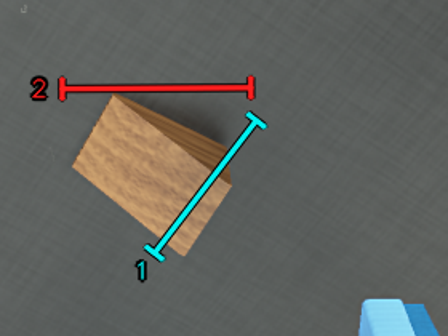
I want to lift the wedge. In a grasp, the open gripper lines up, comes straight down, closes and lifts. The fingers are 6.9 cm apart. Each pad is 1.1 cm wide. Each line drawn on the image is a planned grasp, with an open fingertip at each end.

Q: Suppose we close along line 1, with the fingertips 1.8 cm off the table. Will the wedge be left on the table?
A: No
